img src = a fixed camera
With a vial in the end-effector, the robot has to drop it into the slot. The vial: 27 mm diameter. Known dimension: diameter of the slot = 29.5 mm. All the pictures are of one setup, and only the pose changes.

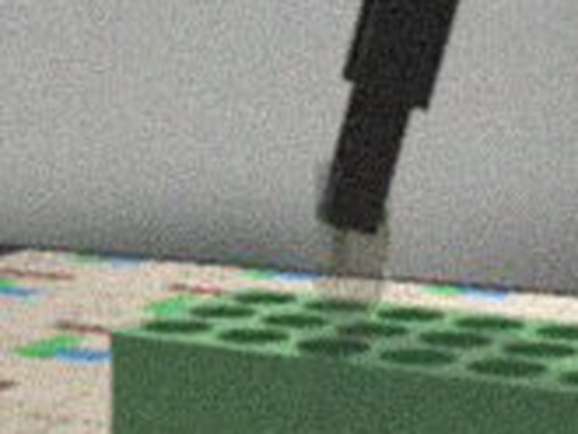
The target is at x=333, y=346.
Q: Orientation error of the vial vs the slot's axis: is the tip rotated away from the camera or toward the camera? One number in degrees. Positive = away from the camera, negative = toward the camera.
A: 9
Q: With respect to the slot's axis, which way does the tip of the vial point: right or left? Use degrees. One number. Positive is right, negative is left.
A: -1

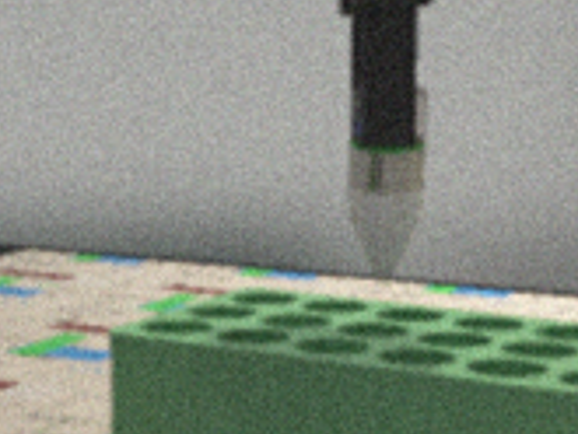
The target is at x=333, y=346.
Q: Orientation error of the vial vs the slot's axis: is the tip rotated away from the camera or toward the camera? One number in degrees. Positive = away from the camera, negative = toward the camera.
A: 9
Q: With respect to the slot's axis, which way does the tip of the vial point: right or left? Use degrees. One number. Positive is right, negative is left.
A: 0

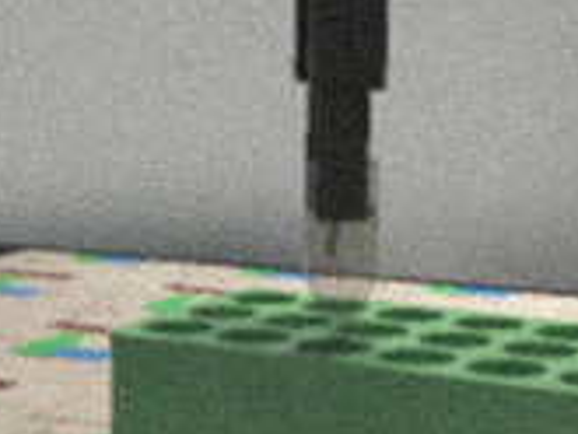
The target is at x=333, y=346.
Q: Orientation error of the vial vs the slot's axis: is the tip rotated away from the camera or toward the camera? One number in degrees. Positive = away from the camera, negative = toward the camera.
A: 0
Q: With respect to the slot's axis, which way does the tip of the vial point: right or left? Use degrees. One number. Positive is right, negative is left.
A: 0

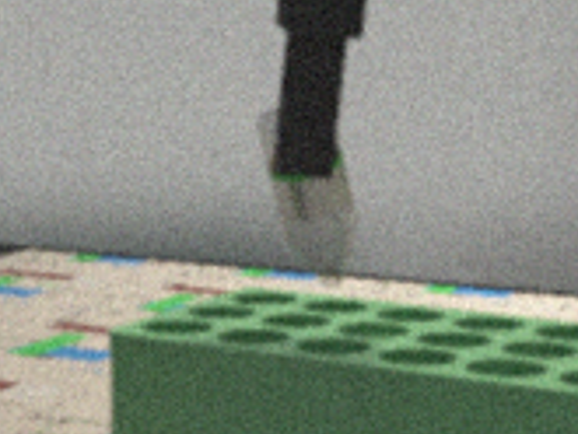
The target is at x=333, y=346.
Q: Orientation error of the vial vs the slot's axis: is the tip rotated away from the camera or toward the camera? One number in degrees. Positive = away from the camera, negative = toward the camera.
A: 18
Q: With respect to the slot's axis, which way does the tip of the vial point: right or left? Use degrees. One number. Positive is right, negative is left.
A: 12

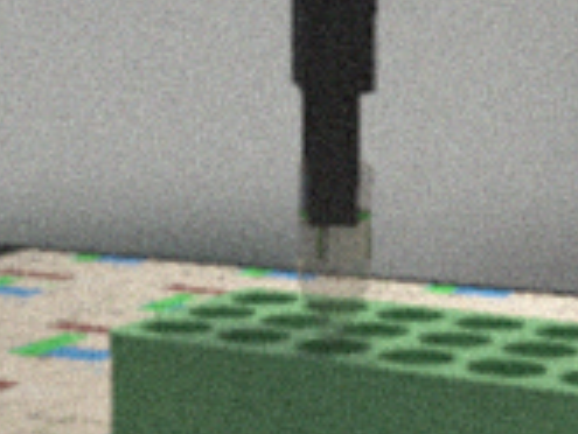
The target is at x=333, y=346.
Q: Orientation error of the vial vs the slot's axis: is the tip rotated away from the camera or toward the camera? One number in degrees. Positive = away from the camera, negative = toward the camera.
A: 0
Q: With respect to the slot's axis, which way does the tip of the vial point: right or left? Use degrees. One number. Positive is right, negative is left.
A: 0
